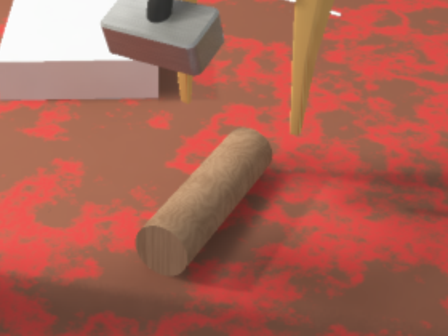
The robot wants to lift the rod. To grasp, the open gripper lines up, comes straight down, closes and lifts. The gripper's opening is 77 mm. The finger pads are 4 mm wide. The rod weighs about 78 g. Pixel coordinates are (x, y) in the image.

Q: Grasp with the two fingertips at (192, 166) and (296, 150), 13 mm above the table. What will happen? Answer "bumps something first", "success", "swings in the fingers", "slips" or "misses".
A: slips
